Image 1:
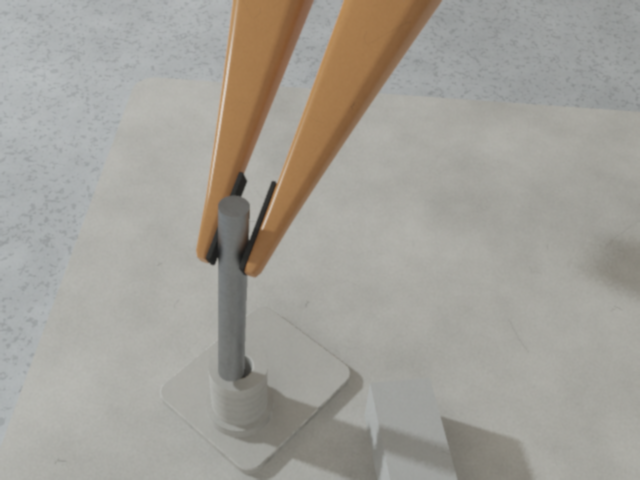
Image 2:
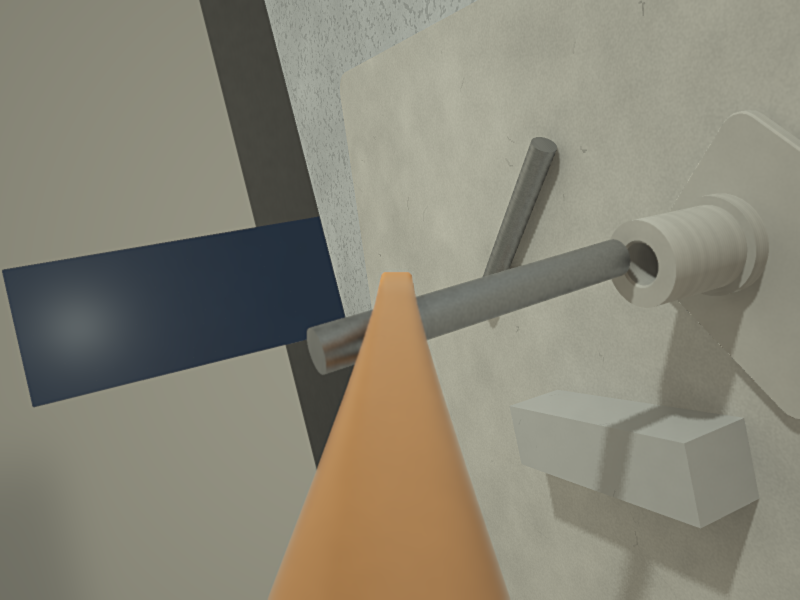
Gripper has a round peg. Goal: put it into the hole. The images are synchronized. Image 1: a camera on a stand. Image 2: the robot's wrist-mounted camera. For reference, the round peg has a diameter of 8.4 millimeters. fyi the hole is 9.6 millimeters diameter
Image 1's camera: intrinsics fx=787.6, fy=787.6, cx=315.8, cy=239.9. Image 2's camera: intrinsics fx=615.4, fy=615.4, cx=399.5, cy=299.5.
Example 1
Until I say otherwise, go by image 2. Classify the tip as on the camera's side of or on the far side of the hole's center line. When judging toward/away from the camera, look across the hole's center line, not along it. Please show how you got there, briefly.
Image 2: tip at (615, 257), hole at (639, 264)
Image 1: tip at (231, 370), hole at (238, 365)
Let g be the gap along the axis, d the offset away from image 2's camera, and s the offset downward in image 2
s ≈ -2.7 mm
In image 2 it looks 4.4 mm out along the axis: 0.71 g + 0.7 d + 0.01 s = 4.4
In image 1 it looks -1.5 mm out along the axis: 0.57 g - 0.82 d + 0.09 s = -1.5
Solving: g = 2.8 mm, d = 3.5 mm
Final answer: far side
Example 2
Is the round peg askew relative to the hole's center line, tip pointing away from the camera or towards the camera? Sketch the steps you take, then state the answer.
If it were straight, the round peg would be seen about 47° from end-on
It's seen about 45° from end-on
Its back end leans 47 - 45 = 2° towards the camera, so its tip points away from the camera
Final answer: away
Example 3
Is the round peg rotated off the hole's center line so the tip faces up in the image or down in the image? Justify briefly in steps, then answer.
Tip at (615, 257)
50 mm back along its center line: (422, 318)
If it were straight, that would be at (415, 306)
The difference has a component of 12.9 px down in the image
At about 5.32 px/mm, that's 12.9 / 5.32 = 2.4 mm
Its back end leans asin(2.4 / 50) = 3° that way, so its tip points up in the image
Final answer: up
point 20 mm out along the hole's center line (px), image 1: (236, 328)
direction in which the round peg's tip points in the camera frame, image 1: [-0.09, 0.71, 0.69]
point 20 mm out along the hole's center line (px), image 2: (566, 282)
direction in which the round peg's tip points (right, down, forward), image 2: [0.87, -0.25, 0.42]
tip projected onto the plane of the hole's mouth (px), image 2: (624, 255)
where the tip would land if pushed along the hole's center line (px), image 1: (231, 375)
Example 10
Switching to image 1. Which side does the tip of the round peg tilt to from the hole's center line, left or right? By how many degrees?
3 deg left
